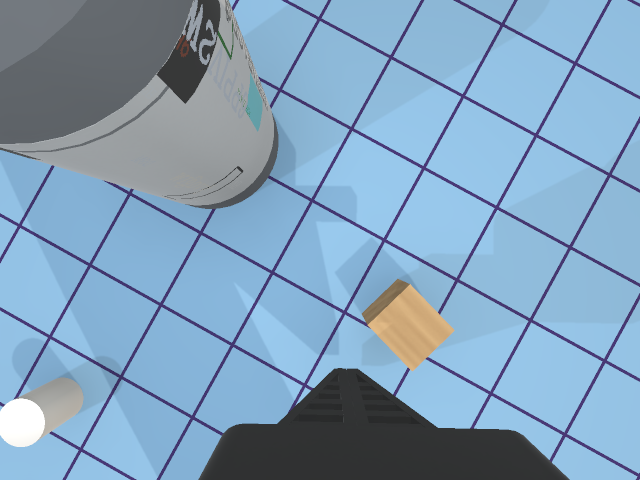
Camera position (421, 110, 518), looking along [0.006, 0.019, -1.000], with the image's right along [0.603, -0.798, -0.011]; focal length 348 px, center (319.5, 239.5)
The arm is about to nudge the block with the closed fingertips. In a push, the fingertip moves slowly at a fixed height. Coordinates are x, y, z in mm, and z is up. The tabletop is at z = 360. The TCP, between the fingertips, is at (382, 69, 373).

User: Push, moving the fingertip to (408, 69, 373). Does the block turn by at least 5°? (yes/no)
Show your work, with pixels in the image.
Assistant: The push goes from (345, 379) to (384, 329).
In the image, it goes mostly up.
The center of mass is at (404, 321).
The push's line passes left of the center of mass.
Pushing up, left of the center of mass, turns it clockwise.
Answer: yes
